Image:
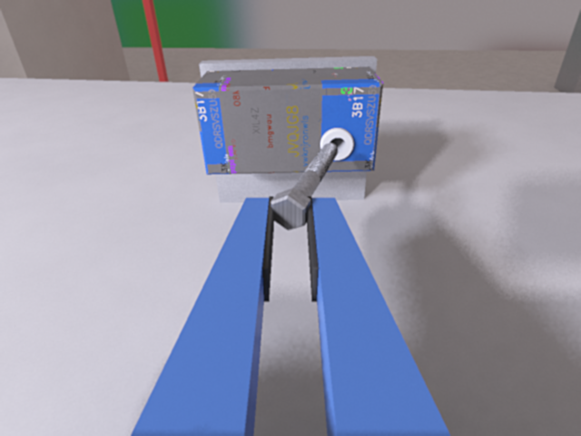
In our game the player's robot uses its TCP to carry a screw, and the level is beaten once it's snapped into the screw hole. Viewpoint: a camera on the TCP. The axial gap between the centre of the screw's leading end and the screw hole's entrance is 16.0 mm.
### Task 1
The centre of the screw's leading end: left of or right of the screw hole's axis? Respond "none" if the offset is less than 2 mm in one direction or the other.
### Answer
left
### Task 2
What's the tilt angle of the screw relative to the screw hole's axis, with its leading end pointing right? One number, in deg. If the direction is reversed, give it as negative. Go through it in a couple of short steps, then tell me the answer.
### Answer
Leading end at (330, 150)
30 mm back along its center line: (297, 198)
If it were straight, that would be at (342, 202)
The difference has a component of 42.1 px left
At about 4.4 px/mm, that's 42.1 / 4.4 = 9.6 mm
Its tail end leans asin(9.6 / 30) = 19° that way, so its leading end points right
Final answer: 19
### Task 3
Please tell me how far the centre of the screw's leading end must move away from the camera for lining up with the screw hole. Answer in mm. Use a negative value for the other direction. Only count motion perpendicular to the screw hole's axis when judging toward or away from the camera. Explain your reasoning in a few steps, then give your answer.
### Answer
Leading end at (330, 150), screw hole at (337, 145)
Gap along the axis ≈ 16.0 mm
Pushed straight in, it lands at (325, 131)
Its miss has a component of 16.8 px toward the camera
Scale that way ≈ 2.84 px/mm
Offset = 16.8 / 2.84 = 5.9 mm
Final answer: 5.9
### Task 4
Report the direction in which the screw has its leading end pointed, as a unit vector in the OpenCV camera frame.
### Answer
[0.33, -0.51, 0.79]
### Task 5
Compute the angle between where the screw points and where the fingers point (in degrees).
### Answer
19
